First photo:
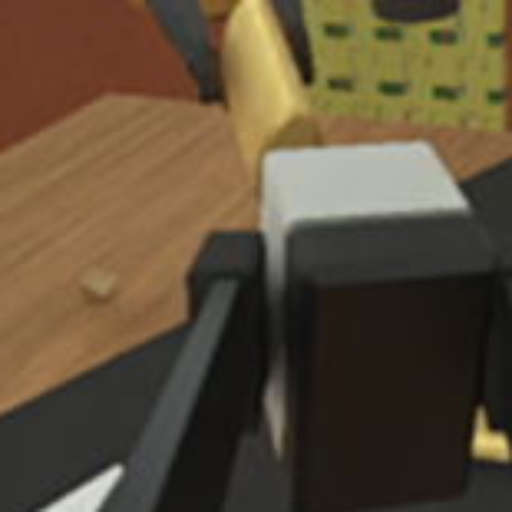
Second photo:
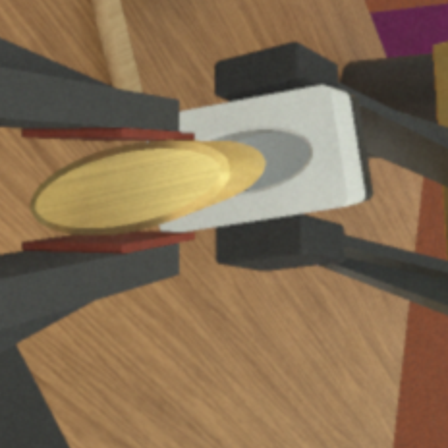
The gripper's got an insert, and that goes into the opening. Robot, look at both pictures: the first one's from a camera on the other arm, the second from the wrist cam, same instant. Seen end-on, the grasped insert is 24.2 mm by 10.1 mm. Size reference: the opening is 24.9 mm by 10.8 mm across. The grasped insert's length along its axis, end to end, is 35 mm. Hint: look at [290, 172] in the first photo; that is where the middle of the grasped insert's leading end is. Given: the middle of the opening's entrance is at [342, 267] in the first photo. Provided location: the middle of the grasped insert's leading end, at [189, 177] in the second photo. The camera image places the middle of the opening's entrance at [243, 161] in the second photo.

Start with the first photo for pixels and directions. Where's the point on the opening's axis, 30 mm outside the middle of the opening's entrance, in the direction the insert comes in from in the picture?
[301, 160]

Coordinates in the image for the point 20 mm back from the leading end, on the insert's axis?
[264, 99]

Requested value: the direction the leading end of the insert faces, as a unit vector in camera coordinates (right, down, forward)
[0.26, 0.60, -0.76]

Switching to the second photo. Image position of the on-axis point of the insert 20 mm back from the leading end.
[158, 182]

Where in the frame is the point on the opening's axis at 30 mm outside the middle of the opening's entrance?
[179, 161]

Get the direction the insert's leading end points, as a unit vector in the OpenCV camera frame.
[0.05, -0.02, 1.00]

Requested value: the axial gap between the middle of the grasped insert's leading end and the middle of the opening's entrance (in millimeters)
26.7

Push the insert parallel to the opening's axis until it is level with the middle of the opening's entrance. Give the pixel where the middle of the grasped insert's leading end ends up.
[244, 174]

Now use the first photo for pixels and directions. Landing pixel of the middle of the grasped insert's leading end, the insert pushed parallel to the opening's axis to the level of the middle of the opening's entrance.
[325, 270]

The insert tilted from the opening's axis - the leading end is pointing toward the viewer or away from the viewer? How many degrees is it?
10° away

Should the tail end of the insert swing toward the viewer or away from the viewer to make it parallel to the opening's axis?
Away

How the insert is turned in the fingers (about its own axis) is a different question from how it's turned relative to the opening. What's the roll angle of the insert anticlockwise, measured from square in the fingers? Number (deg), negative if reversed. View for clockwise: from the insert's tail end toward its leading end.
12

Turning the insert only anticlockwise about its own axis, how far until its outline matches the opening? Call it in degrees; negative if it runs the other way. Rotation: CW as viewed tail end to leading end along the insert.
-3

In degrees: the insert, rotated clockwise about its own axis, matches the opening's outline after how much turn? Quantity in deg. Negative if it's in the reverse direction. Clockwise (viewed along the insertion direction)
3
